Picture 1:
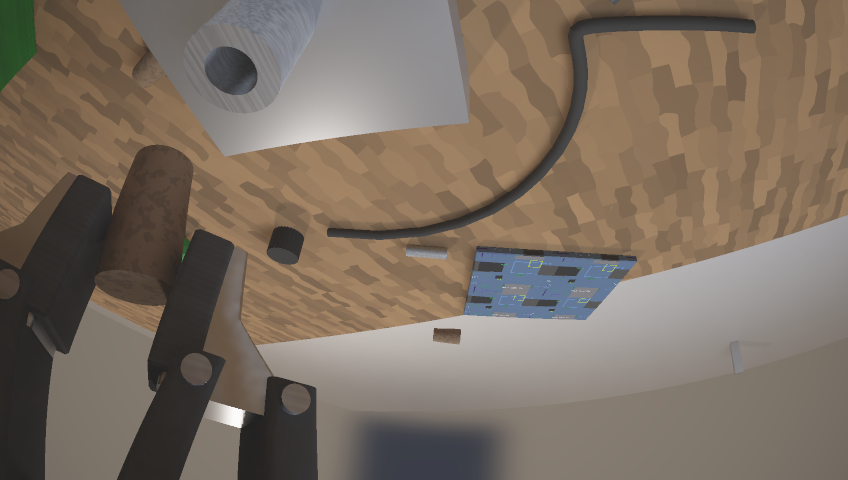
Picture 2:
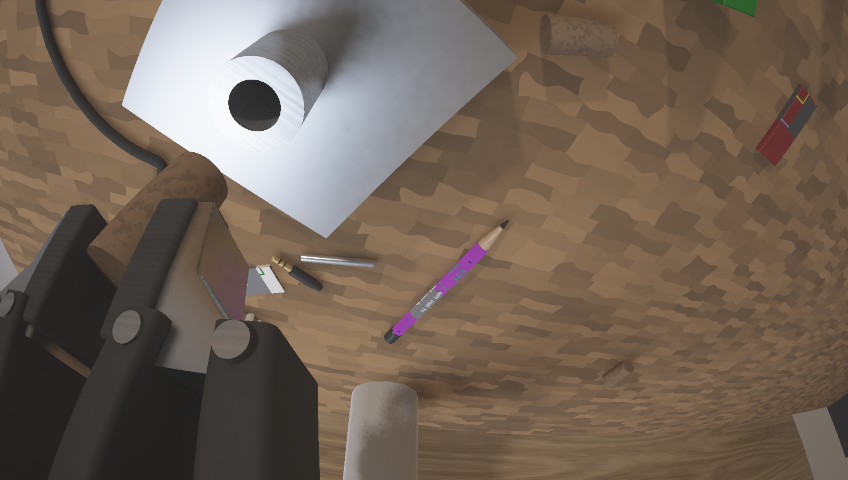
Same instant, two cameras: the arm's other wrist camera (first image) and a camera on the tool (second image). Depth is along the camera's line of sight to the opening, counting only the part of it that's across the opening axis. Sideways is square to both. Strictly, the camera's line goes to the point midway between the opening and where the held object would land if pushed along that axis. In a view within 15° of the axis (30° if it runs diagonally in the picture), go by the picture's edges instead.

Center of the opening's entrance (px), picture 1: (230, 71)
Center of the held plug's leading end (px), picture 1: (163, 166)
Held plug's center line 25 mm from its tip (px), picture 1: (138, 277)
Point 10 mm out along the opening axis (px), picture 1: (213, 94)
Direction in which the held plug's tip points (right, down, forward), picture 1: [-0.13, -0.87, 0.47]
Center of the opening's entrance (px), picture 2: (253, 106)
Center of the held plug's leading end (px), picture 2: (201, 178)
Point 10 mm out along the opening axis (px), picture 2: (240, 122)
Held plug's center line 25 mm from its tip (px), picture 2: (127, 268)
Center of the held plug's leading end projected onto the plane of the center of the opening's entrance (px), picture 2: (257, 107)
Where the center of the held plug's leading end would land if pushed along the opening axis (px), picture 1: (227, 69)
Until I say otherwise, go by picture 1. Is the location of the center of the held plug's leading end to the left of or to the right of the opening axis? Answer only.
Left
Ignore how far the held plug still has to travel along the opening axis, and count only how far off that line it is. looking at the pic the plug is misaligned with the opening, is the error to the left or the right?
to the left
